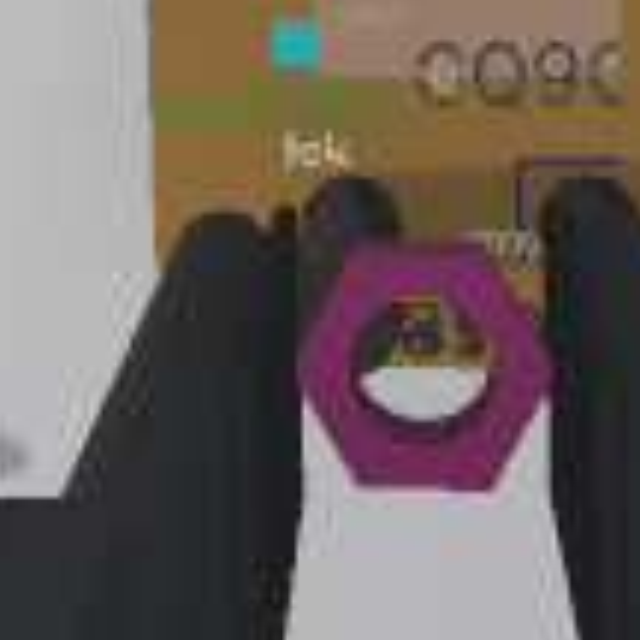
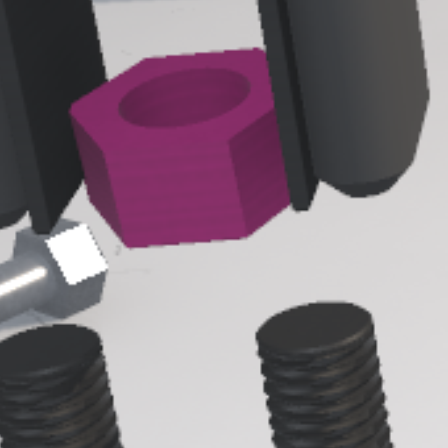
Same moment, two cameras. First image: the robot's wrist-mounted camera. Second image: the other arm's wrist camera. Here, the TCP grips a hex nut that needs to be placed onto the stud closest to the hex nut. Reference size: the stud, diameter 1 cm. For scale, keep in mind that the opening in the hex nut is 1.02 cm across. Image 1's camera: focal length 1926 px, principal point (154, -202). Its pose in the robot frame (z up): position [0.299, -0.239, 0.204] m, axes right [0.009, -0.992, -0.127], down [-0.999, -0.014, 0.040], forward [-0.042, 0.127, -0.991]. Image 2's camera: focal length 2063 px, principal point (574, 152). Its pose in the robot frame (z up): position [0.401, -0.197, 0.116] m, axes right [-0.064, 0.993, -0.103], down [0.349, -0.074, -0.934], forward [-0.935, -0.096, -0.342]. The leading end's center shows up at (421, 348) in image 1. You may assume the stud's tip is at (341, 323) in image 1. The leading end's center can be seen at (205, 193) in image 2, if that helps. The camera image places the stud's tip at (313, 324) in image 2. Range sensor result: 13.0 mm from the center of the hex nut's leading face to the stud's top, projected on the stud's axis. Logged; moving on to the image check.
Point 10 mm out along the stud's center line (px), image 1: (337, 364)
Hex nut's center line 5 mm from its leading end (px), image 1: (421, 361)
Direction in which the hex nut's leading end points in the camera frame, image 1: [0.13, 0.09, 0.99]
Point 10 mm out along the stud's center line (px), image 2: (295, 211)
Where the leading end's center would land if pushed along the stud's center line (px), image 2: (231, 343)
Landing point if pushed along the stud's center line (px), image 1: (419, 296)

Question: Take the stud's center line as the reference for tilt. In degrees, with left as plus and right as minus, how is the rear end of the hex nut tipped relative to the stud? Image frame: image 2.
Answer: +2°

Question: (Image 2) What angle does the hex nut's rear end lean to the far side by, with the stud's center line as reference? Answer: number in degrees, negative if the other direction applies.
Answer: -8

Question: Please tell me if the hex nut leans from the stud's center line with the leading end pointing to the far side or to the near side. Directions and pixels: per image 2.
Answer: Far side
